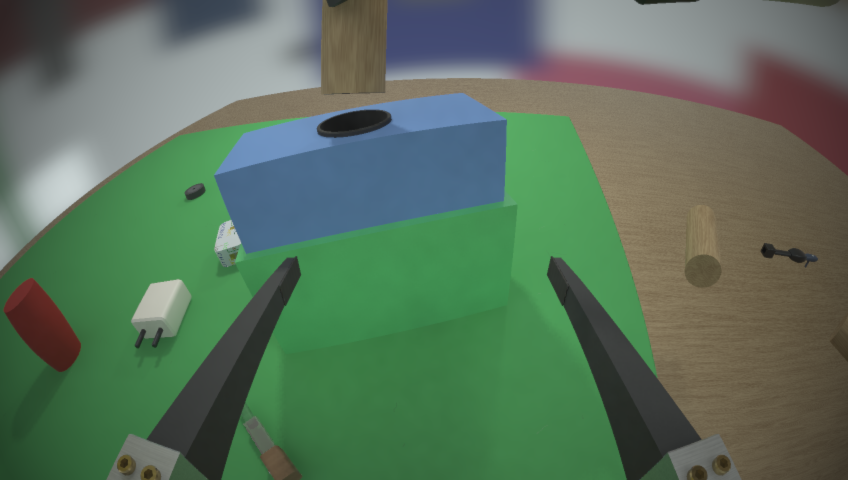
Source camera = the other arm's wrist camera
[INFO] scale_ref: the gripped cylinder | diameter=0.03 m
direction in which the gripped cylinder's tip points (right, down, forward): [-0.03, 0.92, 0.40]
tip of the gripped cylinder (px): (353, 93)
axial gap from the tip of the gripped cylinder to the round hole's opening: 14 mm
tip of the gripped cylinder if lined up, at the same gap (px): (349, 93)
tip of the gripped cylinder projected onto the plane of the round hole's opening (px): (357, 120)
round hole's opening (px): (353, 119)
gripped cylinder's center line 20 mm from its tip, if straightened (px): (347, 51)
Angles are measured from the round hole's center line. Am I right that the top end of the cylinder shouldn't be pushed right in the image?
Yes
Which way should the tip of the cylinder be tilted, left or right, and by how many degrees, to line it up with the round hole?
Right, 9 degrees
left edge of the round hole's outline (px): (319, 126)
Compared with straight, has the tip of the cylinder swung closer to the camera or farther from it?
closer
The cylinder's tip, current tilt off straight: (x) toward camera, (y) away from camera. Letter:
x
